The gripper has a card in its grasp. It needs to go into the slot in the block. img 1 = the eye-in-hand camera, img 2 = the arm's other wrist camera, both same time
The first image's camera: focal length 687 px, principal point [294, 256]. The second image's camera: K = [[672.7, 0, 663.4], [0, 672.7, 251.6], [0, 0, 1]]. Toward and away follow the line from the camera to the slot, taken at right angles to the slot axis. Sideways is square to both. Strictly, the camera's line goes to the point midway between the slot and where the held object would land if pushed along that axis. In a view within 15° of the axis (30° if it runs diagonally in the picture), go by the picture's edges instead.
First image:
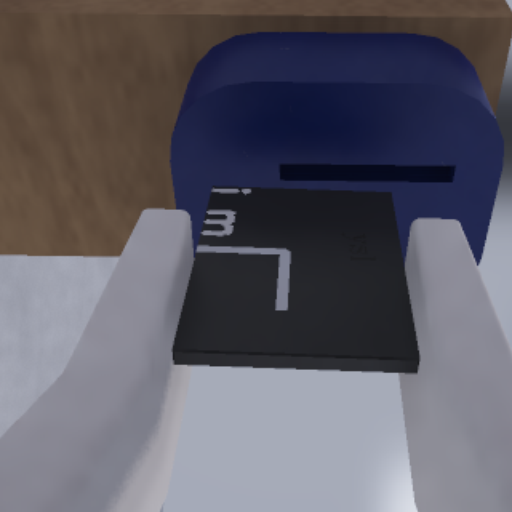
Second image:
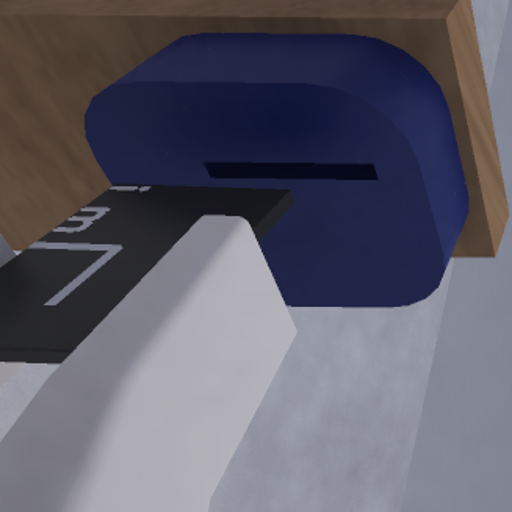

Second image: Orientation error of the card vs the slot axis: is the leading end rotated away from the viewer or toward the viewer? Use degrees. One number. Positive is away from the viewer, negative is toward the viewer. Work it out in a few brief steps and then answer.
Leading end at [206, 192]
30 mm back along its center line: [36, 342]
If it were straight, that would be at [50, 358]
The difference has a component of 7.1 px toward the viewer
At about 5.4 px/mm, that's 7.1 / 5.4 = 1.3 mm
Its back end leans asin(1.3 / 30) = 2° that way, so its leading end points away from the viewer
Answer: 2
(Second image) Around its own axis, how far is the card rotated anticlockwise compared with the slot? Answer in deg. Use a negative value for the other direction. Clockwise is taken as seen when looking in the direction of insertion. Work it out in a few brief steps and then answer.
Across its leading end, its midline runs from [204, 185] to [209, 198]
Matched to the slot, that would run from [203, 185] to [209, 198]
So it's rolled about 1° clockwise
Answer: -1
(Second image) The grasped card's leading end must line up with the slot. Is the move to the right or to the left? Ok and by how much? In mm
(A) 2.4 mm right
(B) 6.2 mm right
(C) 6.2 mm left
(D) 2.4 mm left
B
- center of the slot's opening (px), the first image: [366, 173]
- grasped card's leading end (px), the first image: [301, 195]
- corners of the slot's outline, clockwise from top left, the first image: [279, 163], [455, 165], [452, 182], [279, 180]
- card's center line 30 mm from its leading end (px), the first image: [296, 348]
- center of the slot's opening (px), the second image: [291, 171]
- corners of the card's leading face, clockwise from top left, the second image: [117, 182], [291, 188], [295, 201], [123, 195]
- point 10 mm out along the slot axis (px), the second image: [257, 212]
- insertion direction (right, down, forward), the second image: [0.02, -0.64, 0.77]
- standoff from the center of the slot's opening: 5.7 mm
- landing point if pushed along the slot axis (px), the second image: [228, 169]
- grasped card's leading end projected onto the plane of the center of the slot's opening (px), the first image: [302, 171]
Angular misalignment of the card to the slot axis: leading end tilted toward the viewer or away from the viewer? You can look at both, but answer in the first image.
away
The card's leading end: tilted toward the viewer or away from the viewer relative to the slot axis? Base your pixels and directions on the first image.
away
